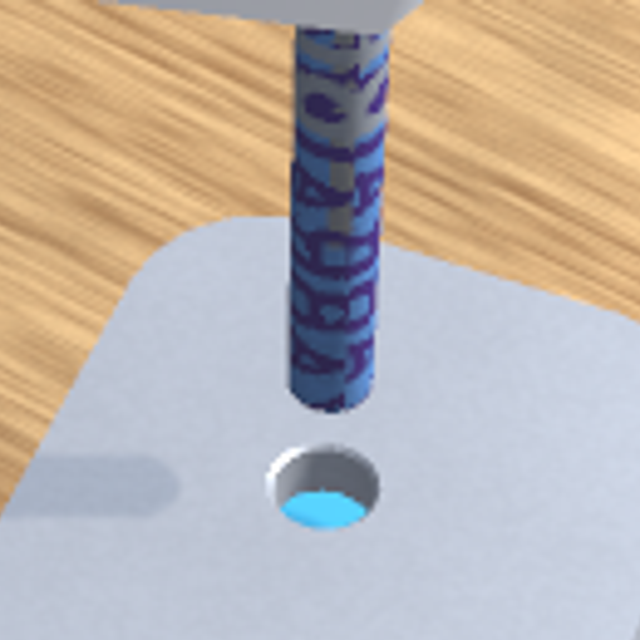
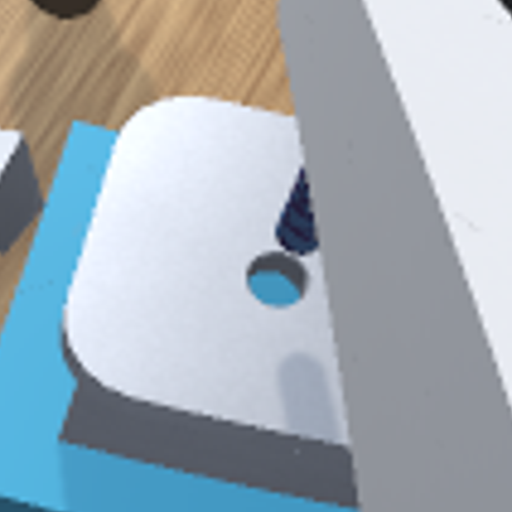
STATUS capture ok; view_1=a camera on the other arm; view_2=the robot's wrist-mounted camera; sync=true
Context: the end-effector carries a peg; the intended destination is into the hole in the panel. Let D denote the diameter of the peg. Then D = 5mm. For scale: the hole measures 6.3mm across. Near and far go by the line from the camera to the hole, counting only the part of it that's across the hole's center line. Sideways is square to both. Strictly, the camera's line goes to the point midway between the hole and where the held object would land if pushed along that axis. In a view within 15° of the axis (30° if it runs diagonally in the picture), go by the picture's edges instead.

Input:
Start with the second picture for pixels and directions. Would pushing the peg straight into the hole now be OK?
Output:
Yes. It's lined up and straight, so slide it straight in.
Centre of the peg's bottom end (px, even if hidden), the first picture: [329, 388]
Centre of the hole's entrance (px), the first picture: [323, 486]
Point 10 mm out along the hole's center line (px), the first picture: [327, 368]
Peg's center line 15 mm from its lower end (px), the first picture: [336, 194]
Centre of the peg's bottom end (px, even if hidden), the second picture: [297, 237]
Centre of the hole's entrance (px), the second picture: [278, 279]
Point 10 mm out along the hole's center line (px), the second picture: [301, 230]
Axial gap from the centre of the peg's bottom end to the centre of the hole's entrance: 8.4 mm
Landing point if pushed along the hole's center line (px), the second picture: [278, 278]
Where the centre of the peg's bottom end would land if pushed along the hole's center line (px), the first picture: [326, 486]
